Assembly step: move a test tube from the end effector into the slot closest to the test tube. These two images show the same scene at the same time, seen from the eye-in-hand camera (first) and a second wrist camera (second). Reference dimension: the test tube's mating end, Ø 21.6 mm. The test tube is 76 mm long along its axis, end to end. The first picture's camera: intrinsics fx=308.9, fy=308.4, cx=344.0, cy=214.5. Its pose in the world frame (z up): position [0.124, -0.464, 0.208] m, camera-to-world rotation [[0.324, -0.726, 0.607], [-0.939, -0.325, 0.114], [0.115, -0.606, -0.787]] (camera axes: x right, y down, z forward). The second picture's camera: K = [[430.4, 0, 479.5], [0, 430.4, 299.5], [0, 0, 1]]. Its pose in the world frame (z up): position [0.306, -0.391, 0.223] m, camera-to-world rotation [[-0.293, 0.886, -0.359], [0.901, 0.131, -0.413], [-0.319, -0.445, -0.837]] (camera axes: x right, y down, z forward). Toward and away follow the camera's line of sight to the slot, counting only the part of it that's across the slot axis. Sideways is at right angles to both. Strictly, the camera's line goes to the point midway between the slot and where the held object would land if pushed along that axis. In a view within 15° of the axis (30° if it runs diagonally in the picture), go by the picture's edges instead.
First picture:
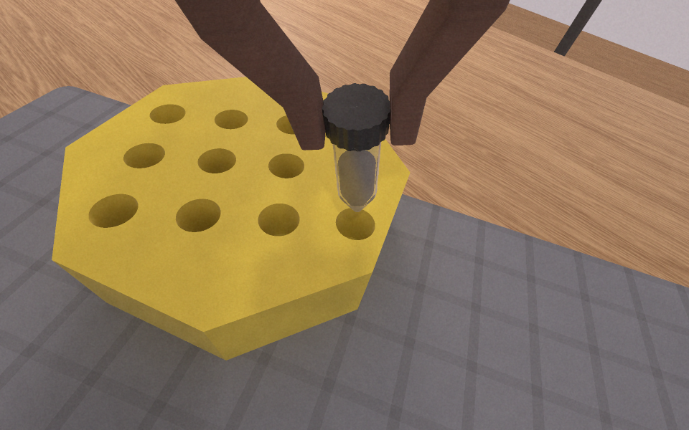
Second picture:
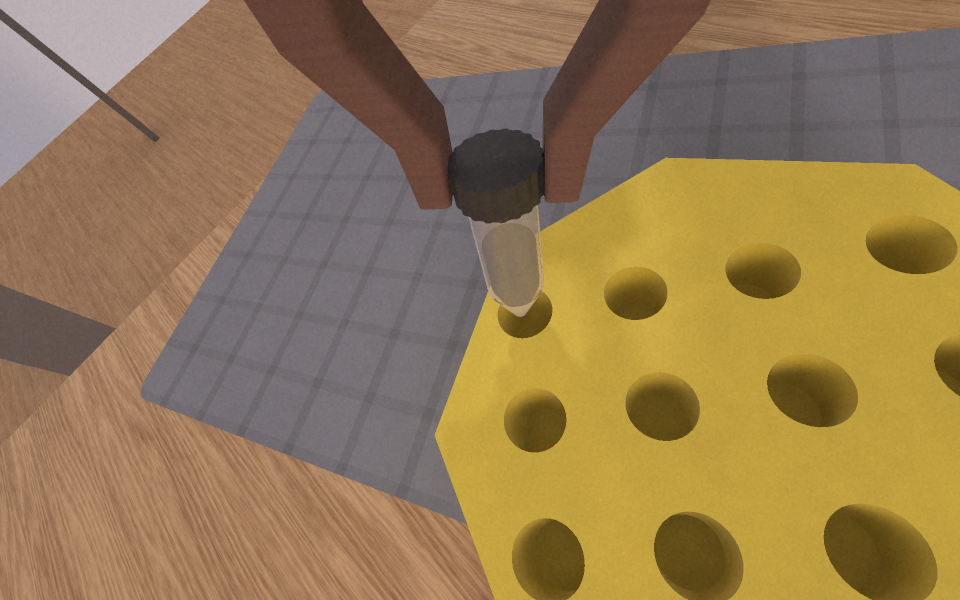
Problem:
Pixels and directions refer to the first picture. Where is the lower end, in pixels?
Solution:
[357, 208]

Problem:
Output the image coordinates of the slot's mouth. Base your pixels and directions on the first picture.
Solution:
[355, 223]

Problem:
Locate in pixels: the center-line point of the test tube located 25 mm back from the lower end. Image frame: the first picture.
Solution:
[357, 183]

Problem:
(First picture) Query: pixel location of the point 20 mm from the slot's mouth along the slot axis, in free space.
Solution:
[360, 202]

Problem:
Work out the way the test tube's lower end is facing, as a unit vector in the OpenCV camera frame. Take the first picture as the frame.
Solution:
[0.04, 0.51, 0.86]

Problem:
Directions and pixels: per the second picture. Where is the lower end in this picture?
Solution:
[520, 311]

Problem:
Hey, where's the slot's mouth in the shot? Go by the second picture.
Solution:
[524, 312]

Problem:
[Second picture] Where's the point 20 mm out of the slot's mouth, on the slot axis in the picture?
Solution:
[512, 291]

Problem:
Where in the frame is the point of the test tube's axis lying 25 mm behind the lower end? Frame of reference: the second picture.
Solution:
[513, 274]

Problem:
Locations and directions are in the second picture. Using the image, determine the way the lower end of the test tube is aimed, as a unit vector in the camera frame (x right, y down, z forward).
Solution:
[0.17, 0.57, 0.80]

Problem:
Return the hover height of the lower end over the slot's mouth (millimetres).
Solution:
10 mm

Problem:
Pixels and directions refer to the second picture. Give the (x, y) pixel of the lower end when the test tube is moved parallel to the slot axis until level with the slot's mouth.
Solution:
[525, 320]

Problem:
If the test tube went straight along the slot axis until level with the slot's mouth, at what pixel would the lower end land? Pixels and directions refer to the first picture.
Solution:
[355, 217]

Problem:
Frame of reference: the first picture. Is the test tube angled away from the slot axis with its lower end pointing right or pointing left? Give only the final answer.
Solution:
right

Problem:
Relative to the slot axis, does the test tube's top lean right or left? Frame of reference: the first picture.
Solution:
left

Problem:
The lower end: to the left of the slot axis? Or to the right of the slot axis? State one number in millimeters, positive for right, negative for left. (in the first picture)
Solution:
-1

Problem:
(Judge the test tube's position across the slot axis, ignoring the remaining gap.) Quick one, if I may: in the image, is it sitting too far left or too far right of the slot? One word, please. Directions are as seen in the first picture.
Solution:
left

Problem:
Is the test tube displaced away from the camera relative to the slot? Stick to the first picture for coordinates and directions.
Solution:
Yes

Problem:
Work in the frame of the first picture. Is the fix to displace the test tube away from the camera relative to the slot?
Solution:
No

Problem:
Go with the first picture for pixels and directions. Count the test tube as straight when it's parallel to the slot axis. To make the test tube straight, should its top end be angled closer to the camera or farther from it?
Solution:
It should be angled farther from the camera.

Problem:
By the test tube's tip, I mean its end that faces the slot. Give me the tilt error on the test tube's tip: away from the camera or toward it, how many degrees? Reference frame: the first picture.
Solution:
Away from the camera, 9°

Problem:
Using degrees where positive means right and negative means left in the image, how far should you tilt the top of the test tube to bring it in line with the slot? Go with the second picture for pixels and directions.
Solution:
-11°

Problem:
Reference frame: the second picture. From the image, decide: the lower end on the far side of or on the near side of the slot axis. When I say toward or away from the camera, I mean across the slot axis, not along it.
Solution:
near side
